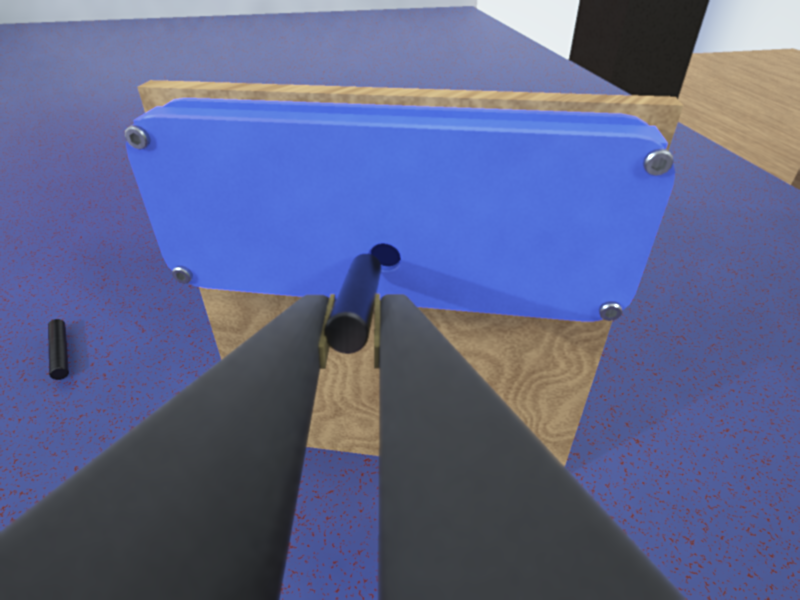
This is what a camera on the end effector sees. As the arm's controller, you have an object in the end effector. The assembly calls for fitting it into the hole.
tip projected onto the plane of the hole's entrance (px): [369, 258]
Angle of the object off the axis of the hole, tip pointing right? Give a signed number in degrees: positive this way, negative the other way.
-1
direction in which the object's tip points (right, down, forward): [0.03, -0.33, 0.95]
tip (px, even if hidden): [365, 268]
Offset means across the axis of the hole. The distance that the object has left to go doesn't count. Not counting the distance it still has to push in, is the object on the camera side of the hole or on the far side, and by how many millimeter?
On the far side, 1.8 mm.
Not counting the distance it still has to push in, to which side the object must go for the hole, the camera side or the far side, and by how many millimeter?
To the camera side, 1.8 mm.
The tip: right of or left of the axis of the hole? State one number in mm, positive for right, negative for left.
-4.3
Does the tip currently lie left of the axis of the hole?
yes
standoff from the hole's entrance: 5.4 mm
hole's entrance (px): [384, 258]
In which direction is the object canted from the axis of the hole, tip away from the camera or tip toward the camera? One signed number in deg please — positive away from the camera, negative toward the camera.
20
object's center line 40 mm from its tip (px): [350, 318]
